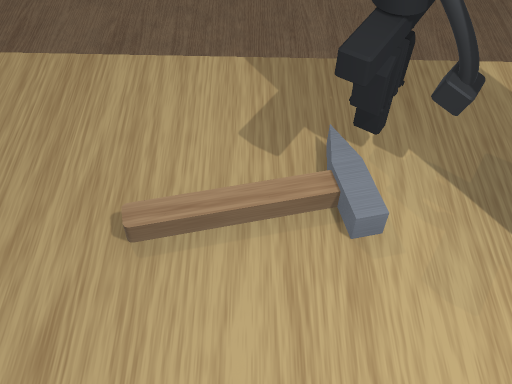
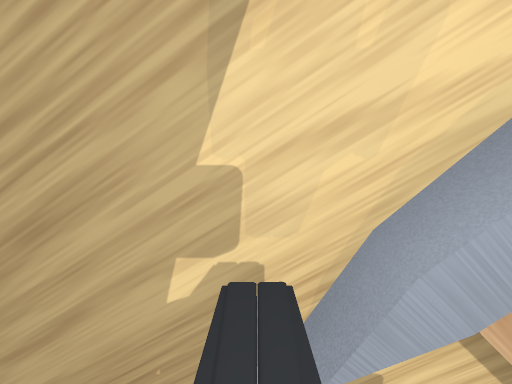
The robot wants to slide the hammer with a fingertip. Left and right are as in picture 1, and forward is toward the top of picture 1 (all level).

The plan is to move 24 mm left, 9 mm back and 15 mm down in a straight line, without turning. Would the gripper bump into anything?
Yes
